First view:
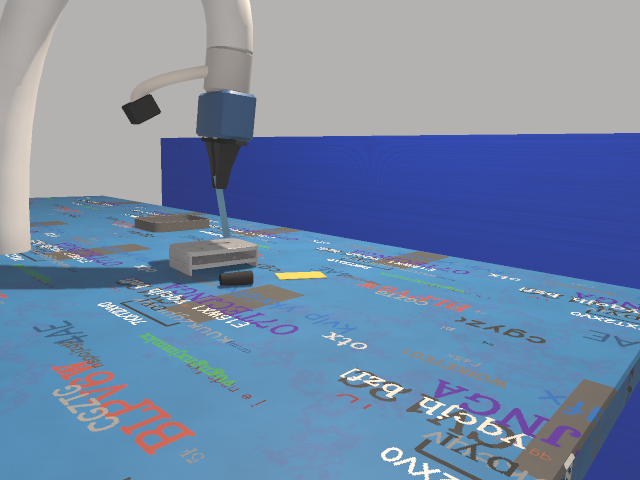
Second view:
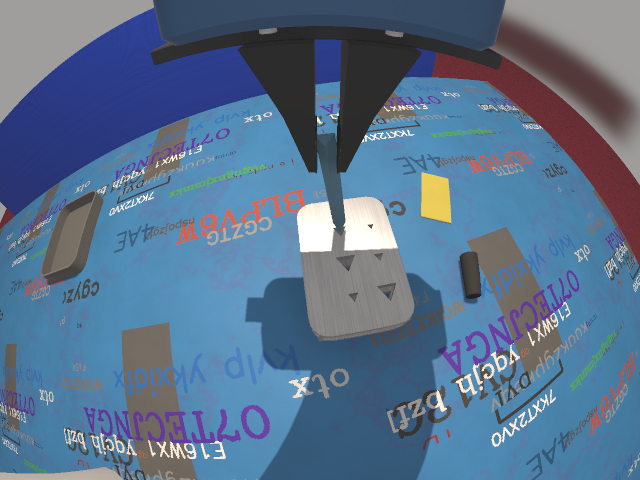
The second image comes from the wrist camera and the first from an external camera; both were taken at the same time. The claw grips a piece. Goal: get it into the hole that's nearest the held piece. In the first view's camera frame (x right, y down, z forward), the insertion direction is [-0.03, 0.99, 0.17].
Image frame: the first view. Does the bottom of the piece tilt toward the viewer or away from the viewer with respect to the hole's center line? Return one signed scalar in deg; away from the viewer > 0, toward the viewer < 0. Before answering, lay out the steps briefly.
If it were straight, the piece would be seen about 81° from end-on
It's seen about 83° from end-on
Its back end leans 83 - 81 = 2° away from the viewer, so its bottom points toward the viewer
=> -2
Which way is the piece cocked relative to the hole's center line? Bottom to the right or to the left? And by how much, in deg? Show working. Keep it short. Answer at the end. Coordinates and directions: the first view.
Bottom at [227, 237]
50 mm back along its center line: [221, 199]
If it were straight, that would be at [227, 199]
The difference has a component of 6.3 px to the left
At about 0.79 px/mm, that's 6.3 / 0.79 = 8.0 mm
Its back end leans asin(8.0 / 50) = 9° that way, so its bottom points to the right
=> Right, 9 degrees
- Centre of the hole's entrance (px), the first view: [227, 242]
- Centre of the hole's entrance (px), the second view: [339, 230]
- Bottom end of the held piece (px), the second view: [339, 225]
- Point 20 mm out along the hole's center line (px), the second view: [340, 213]
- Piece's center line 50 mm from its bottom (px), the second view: [332, 182]
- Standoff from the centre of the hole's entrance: 6.8 mm
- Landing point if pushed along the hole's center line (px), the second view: [339, 231]
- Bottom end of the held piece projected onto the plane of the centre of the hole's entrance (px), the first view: [227, 242]
